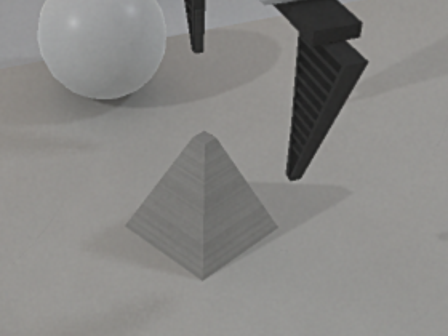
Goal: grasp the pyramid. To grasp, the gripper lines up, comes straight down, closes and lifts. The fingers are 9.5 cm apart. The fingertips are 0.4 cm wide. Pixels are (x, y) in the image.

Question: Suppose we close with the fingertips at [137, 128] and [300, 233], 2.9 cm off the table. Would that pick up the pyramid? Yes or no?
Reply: Yes
